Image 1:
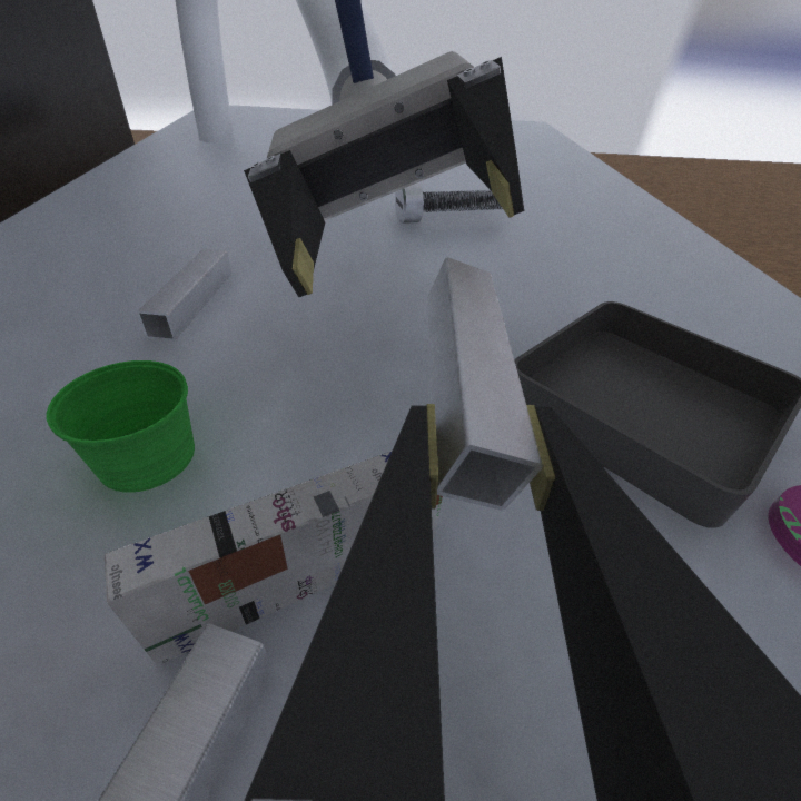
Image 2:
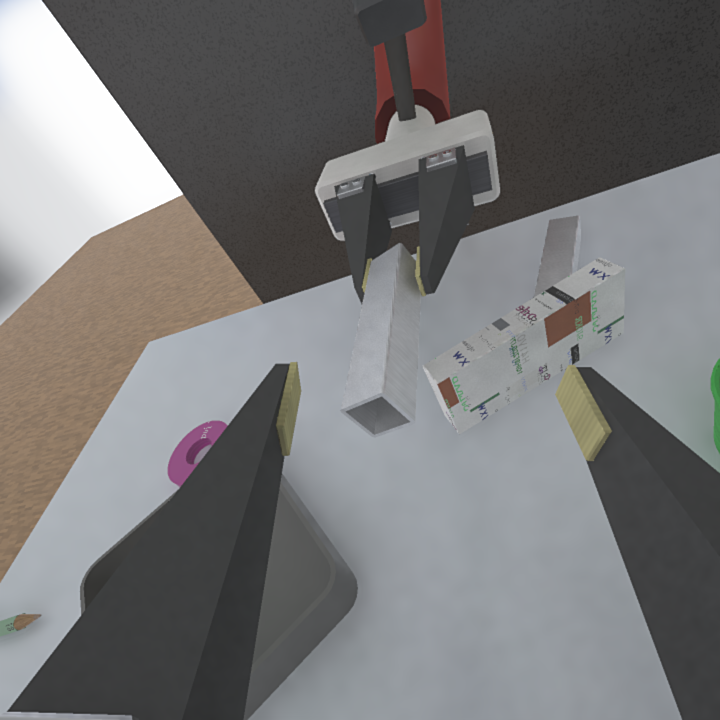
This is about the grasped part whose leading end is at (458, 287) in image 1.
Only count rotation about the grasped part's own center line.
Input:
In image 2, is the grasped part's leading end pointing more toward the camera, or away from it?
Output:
toward

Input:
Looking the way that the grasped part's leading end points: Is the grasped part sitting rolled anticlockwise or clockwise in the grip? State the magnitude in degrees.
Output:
clockwise, 20.2°

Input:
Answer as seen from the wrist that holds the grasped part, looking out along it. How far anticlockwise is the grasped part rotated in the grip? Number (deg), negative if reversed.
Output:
-20.2
